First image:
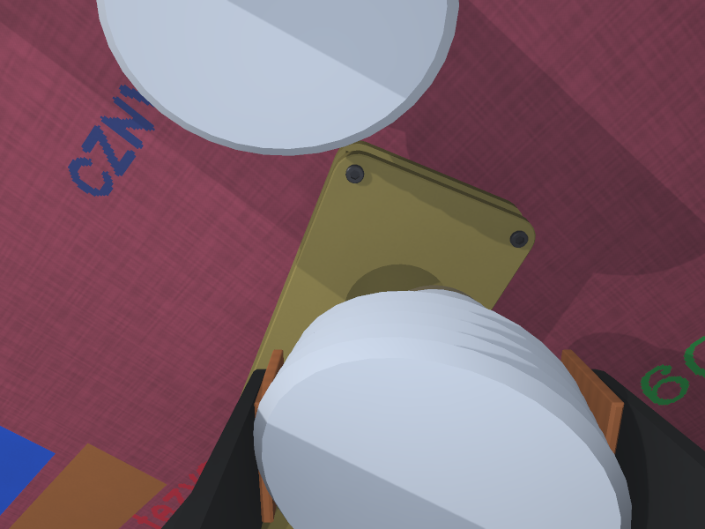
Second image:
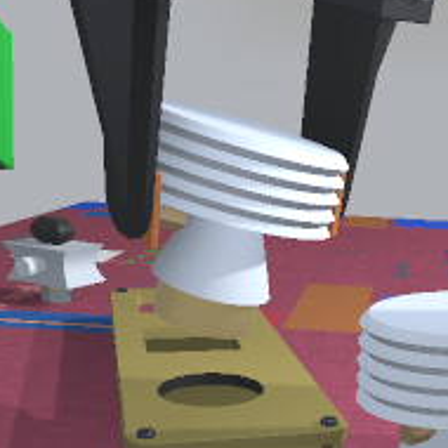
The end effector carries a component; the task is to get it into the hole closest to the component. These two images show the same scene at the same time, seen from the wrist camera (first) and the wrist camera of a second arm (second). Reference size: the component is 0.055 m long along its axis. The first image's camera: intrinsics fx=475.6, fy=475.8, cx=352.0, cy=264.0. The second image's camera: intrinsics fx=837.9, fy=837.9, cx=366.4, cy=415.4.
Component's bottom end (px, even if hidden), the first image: (434, 336)
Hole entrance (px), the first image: (396, 311)
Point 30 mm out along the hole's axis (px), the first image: (406, 376)
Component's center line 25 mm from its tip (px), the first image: (434, 389)
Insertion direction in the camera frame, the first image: [0.00, -0.47, 0.88]
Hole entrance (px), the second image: (210, 388)
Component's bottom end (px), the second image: (202, 319)
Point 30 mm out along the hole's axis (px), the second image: (209, 293)
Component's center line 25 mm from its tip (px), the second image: (222, 236)
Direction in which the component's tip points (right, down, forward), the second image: [-0.30, 0.88, 0.37]
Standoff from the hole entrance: 24.8 mm
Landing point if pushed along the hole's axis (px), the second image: (204, 400)
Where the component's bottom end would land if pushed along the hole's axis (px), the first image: (422, 286)
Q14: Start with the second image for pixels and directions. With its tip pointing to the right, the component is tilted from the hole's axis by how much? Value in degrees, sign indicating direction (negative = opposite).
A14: -14
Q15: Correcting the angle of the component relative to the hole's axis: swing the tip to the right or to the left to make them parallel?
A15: Right
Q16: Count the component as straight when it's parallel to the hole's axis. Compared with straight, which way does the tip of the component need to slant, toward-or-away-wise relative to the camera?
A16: Toward the camera
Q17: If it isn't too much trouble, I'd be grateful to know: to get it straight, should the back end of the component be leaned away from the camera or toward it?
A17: Away
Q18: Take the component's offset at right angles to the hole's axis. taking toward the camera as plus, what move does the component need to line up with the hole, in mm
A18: -11.0 mm
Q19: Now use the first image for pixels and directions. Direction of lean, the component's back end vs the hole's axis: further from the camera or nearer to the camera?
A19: Nearer
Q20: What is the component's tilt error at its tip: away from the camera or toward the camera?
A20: The tip is off by 13° away from the camera.
